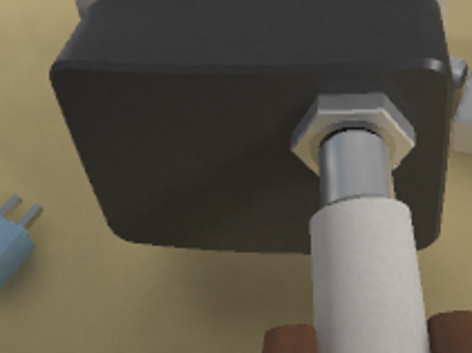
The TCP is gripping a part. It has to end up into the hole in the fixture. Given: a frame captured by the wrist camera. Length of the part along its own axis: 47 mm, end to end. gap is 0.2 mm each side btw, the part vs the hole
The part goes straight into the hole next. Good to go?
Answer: Not yet. Tilt the part's tail end 6° left and 12° closer to the camera, pivoting on its leading end. Shift the part 5 mm farther from the camera. Then guide it straight in.
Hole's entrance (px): [352, 149]
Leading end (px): [351, 143]
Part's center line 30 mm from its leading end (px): [369, 318]
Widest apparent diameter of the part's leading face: 48 px
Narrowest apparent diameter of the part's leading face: 24 px
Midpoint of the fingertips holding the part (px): [371, 329]
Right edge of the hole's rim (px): [386, 149]
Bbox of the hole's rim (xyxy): [318, 126, 386, 170]
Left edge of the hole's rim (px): [318, 149]
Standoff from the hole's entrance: 3 mm
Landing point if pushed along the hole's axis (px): [352, 129]
